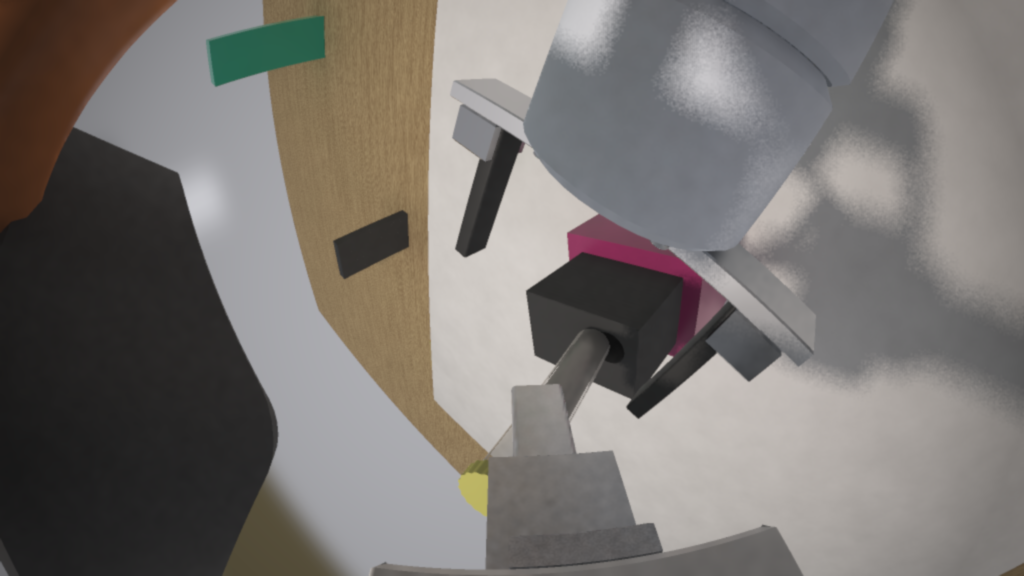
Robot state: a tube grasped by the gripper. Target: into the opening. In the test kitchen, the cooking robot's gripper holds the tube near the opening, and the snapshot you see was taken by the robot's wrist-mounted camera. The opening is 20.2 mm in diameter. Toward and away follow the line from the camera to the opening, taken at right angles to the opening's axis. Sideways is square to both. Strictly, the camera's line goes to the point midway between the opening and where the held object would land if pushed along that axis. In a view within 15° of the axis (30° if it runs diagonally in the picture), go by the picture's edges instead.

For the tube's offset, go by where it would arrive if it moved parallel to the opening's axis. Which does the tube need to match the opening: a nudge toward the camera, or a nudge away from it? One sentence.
It needs a nudge toward the camera.
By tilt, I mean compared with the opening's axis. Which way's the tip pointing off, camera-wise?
Away from the camera.
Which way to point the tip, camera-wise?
Toward the camera.
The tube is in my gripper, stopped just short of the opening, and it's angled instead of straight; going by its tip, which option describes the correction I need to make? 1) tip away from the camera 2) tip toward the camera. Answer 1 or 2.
2
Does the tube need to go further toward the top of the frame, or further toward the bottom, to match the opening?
Further toward the bottom
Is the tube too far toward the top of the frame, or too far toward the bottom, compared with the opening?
Too far toward the top
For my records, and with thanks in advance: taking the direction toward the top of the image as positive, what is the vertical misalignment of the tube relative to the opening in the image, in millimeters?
+7.4 mm
